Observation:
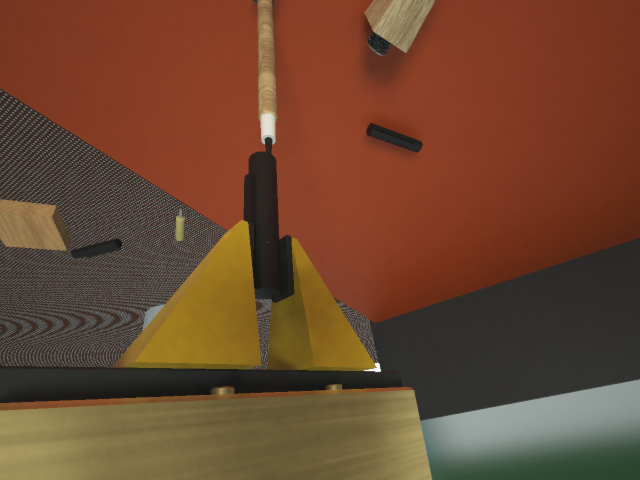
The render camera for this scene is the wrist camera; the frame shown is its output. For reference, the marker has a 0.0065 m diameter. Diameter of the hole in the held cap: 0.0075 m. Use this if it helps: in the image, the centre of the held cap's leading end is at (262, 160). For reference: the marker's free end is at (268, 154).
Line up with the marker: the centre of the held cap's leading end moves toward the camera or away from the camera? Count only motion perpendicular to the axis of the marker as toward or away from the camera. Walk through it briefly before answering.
Leading end at (262, 160), marker at (268, 154)
Gap along the axis ≈ 5.0 mm
Pushed straight on, it lands at (262, 150)
Its miss has a component of 3.6 px toward the camera
Scale that way ≈ 1.82 px/mm
Offset = 3.6 / 1.82 = 2.0 mm
So: Away
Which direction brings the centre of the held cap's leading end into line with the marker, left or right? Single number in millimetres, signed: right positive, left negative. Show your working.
Leading end at (262, 160), marker at (268, 154)
Gap along the axis ≈ 5.0 mm
Pushed straight on, it lands at (262, 150)
Its miss has a component of 6.4 px left
Scale that way ≈ 2.56 px/mm
Offset = 6.4 / 2.56 = 2.5 mm
So: 2.5
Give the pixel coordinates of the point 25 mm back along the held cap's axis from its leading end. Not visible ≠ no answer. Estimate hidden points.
(263, 214)
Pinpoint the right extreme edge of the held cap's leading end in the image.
(276, 160)
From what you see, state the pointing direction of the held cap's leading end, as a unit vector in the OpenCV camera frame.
[-0.09, -0.89, 0.45]
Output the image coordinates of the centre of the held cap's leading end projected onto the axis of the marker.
(269, 164)
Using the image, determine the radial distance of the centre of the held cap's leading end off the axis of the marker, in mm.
3.2 mm
